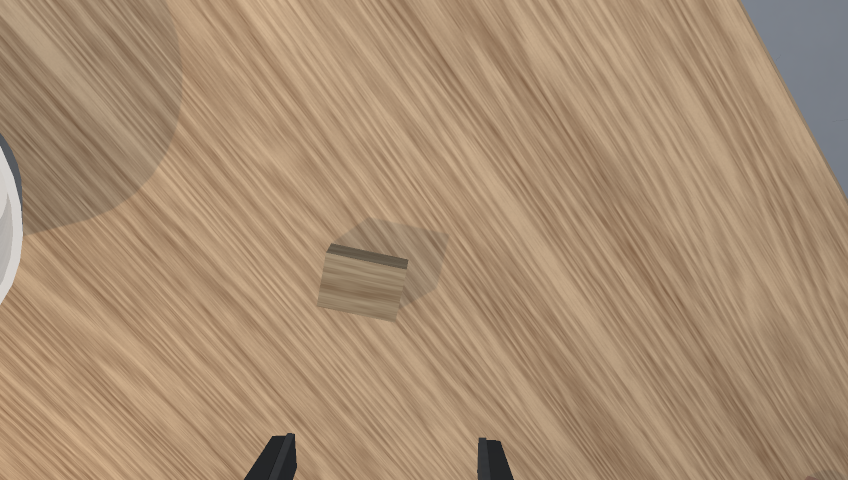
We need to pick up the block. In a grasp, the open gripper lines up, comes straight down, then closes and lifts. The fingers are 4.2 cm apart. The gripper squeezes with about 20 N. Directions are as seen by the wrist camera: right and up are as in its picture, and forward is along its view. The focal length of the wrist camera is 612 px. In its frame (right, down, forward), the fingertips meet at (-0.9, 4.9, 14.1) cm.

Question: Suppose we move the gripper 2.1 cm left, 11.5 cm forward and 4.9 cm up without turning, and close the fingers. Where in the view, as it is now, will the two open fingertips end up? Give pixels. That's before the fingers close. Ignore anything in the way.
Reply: (303, 239) and (402, 240)

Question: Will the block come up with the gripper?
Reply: No.

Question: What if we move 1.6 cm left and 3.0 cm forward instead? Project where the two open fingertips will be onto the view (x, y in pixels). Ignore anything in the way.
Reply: (261, 413) and (411, 416)

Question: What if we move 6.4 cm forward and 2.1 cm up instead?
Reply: (335, 323) and (460, 325)

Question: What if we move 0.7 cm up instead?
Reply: (294, 418) and (475, 421)

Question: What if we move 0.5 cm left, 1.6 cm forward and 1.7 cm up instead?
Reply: (289, 364) and (451, 367)

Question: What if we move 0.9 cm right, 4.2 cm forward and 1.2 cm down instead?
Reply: (356, 441) and (496, 444)

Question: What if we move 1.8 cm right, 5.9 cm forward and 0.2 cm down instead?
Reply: (388, 394) and (516, 396)

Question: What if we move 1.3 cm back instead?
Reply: (283, 471) and (483, 475)

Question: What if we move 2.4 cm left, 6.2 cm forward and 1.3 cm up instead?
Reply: (263, 347) and (389, 350)
